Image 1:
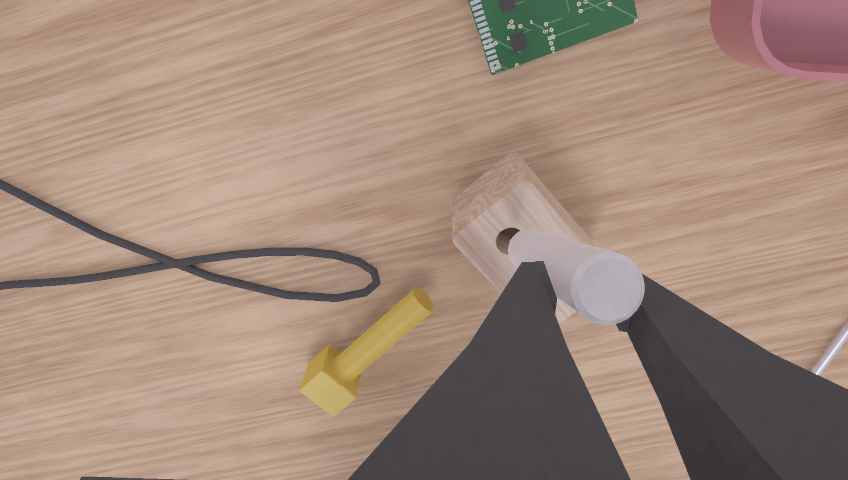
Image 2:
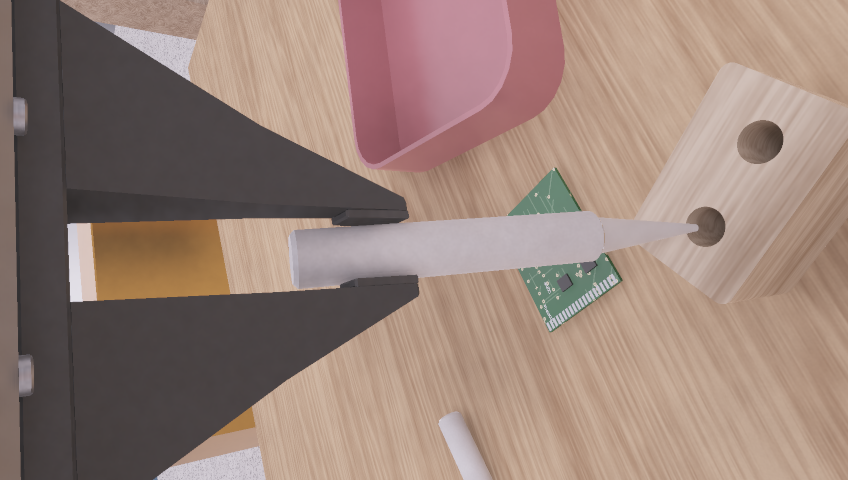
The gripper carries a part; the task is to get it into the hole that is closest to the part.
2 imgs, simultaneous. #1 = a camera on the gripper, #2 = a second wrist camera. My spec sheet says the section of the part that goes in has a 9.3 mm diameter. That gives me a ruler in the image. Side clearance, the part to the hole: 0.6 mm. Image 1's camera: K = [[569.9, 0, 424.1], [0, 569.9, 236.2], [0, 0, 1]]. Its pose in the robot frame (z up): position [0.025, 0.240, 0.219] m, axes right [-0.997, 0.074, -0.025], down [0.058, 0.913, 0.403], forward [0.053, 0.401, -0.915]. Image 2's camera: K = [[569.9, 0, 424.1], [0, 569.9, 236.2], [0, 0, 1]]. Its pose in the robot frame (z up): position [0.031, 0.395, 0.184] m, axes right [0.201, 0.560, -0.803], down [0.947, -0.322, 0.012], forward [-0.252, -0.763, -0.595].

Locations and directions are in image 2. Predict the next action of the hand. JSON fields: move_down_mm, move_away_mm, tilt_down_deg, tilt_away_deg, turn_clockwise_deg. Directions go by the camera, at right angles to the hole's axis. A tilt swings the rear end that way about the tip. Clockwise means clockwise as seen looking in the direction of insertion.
{"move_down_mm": -0.2, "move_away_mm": -1.1, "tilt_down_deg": -3, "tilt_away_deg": -20, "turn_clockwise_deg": 0}
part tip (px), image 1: [511, 241]
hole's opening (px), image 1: [510, 241]
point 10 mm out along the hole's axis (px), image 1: [514, 253]
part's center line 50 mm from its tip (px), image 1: [542, 256]
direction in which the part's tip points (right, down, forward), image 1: [0.00, -0.07, 1.00]
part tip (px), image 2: [695, 227]
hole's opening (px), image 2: [704, 226]
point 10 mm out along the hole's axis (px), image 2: [684, 226]
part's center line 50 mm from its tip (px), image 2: [521, 241]
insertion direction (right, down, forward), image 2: [0.80, -0.01, 0.60]
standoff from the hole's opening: 3 mm
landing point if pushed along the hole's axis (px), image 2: [700, 227]
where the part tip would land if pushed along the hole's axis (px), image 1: [511, 238]
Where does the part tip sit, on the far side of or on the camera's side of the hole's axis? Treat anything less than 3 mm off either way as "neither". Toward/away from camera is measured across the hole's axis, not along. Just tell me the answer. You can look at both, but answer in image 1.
neither
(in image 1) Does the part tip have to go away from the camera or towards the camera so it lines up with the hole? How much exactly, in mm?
away, 1 mm
